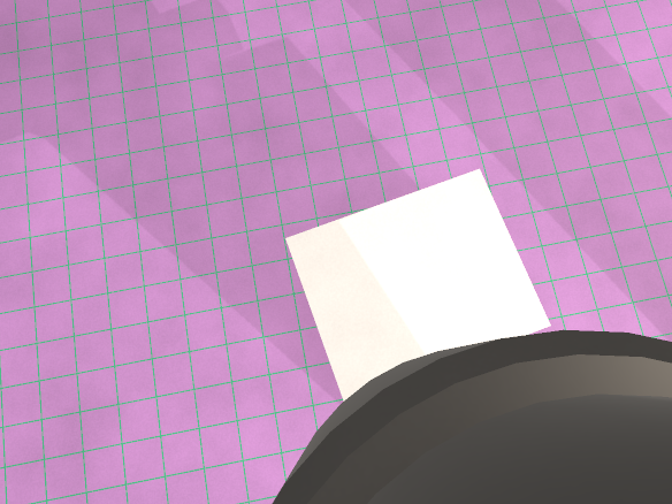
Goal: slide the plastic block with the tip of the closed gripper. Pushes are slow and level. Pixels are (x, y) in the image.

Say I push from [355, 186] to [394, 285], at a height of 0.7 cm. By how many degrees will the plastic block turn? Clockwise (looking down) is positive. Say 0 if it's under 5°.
0
